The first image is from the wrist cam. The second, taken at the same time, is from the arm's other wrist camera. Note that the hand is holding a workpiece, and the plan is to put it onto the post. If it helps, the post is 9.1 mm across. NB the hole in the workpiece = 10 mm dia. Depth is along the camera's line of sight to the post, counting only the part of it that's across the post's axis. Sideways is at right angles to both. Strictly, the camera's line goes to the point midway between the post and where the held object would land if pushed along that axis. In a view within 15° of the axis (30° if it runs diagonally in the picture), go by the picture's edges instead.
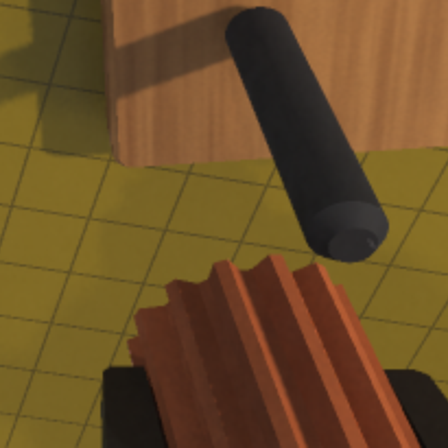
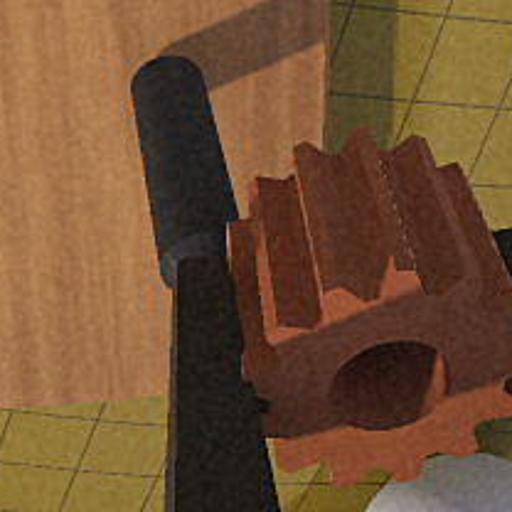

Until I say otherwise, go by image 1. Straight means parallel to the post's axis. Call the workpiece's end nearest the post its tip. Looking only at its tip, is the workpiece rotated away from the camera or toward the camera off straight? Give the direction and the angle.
Toward the camera, 8°

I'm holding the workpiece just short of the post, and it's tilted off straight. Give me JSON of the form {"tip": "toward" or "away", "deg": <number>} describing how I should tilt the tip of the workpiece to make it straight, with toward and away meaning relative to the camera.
{"tip": "away", "deg": 8}

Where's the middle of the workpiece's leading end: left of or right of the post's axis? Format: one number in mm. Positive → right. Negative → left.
-15

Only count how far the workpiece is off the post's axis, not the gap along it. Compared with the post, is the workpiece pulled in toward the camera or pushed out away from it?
Pushed out

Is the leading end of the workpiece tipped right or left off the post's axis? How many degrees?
Left, 3°

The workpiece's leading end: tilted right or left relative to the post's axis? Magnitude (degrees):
Left, 3°
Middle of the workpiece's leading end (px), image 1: (236, 323)
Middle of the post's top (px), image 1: (353, 245)
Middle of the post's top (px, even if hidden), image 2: (207, 277)
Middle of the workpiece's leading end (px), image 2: (351, 234)
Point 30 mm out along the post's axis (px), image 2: (254, 509)
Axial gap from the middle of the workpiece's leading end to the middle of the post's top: 4 mm
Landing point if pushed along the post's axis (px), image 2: (343, 211)
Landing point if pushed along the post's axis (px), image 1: (227, 293)
